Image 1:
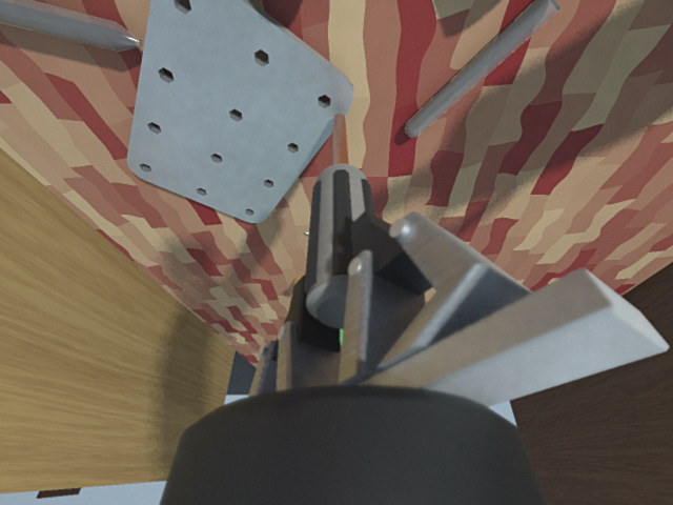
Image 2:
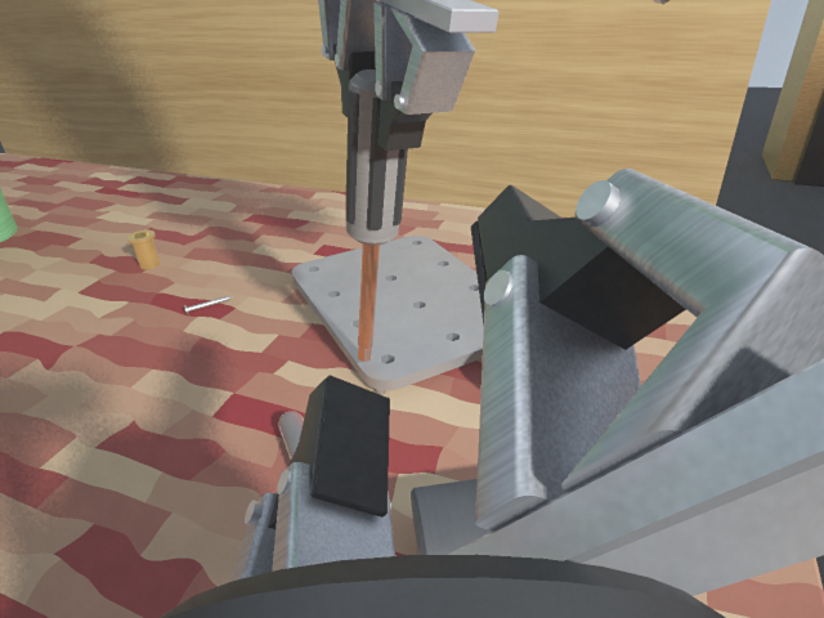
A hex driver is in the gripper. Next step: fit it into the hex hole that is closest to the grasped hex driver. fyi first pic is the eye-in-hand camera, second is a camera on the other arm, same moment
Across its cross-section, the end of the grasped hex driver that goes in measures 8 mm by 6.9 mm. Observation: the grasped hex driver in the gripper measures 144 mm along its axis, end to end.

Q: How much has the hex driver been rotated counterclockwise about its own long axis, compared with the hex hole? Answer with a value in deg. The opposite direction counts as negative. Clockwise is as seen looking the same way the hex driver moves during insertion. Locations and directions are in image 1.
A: 0
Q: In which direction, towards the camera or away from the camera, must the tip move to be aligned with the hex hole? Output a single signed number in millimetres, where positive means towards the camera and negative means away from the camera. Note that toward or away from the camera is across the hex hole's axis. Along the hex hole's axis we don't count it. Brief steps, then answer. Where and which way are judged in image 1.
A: Image 1: tip at (339, 118), hex hole at (324, 101)
Image 2: tip at (364, 357), hex hole at (387, 359)
Let g be the gap along the axis, d the offset away from image 1's camera, and s the offset to the right in image 1
s ≈ 9.8 mm
In image 1 it looks 8.8 mm out along the axis: 0.46 g + 0.89 d - 0.05 s = 8.8
In image 2 it looks 1.5 mm out along the axis: 0.8 g + 0.34 d - 0.5 s = 1.5
Solving: g = 4.6 mm, d = 8.1 mm
=> 8.1
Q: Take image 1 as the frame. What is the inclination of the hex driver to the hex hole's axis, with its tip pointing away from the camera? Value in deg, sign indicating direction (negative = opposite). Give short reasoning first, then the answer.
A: If it were straight, the hex driver would be seen about 30° from end-on
It's seen about 21° from end-on
Its tail end leans 30 - 21 = 9° towards the camera, so its tip points away from the camera
=> 9
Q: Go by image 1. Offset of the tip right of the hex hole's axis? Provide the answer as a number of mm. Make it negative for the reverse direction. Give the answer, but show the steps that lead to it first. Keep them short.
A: Tip at (339, 118), hex hole at (324, 101)
Gap along the axis ≈ 4.6 mm
Pushed straight in, it lands at (339, 114)
Its miss has a component of 15.4 px right
Scale that way ≈ 1.58 px/mm
Offset = 15.4 / 1.58 = 9.7 mm
=> 9.7
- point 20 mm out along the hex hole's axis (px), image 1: (323, 119)
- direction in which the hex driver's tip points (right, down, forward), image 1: [-0.01, -0.71, 0.70]
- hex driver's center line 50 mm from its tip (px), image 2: (369, 281)
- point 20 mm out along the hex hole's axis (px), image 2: (385, 328)
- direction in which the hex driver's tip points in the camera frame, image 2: [-0.10, 0.80, 0.60]
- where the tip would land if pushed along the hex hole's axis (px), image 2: (365, 364)
